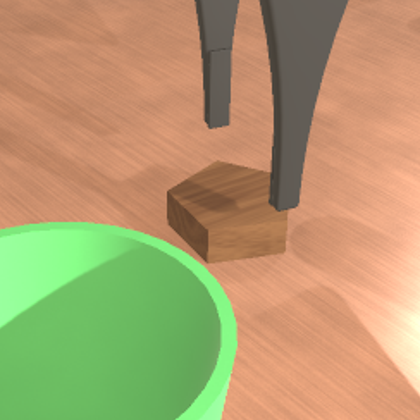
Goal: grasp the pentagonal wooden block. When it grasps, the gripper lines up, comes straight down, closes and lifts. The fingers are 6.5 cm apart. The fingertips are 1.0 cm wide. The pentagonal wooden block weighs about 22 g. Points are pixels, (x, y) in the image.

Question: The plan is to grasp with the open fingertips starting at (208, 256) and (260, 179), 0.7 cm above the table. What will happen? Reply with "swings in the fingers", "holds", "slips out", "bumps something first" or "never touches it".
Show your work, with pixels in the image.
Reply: Way in: clear.
The fingers overlap it by 1.1 cm from their tips.
Width at the pads: 5.2 cm
Once gripped, the pads press on it head-on.
Weight: about 22 g
Center of mass: (233, 211), 0.4 cm horizontally from the middle of where it's gripped
The pads can hold that.
Answer: holds
